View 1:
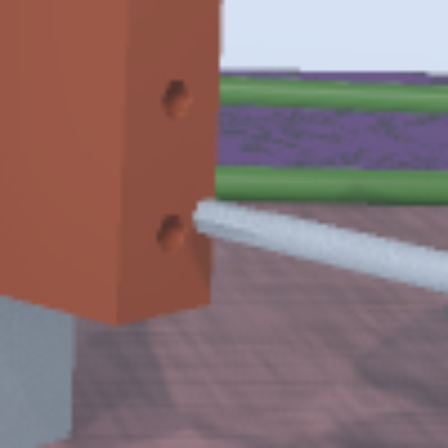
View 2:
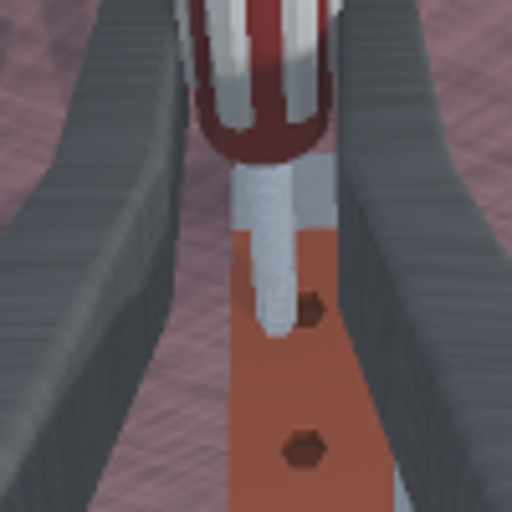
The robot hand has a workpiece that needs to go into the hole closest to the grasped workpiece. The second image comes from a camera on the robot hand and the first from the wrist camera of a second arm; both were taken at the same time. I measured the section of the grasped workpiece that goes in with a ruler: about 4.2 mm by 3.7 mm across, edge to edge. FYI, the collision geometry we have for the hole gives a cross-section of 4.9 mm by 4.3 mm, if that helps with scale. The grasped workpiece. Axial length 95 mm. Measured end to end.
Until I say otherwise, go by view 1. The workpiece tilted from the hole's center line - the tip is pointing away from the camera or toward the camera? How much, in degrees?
Away, 2°
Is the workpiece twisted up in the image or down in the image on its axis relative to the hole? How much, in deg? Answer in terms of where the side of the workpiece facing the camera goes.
Unclear from this view: somewhere between 17° up and 14° down. I'd look again from closer, or from another side.
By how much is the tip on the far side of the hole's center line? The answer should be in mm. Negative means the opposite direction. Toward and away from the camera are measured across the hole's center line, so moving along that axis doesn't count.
1.8
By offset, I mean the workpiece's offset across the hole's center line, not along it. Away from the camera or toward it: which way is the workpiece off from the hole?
away
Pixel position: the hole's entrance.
[171, 234]
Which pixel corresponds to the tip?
[203, 215]
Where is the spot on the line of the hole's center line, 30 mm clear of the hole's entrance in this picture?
[379, 282]
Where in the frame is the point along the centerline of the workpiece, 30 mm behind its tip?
[408, 263]
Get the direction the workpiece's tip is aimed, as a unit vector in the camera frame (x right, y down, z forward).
[-0.67, -0.07, 0.74]
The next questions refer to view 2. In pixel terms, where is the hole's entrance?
[303, 308]
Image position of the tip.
[277, 319]
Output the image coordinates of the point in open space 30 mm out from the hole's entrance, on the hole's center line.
[286, 178]
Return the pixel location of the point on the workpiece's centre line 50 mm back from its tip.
[262, 78]
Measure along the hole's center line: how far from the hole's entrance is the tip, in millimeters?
2.7 mm
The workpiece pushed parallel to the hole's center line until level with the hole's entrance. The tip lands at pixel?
[279, 330]
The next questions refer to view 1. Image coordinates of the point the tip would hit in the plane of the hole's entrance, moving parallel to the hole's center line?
[186, 211]
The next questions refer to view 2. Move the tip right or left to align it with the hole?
Right
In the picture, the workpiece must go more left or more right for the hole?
More right
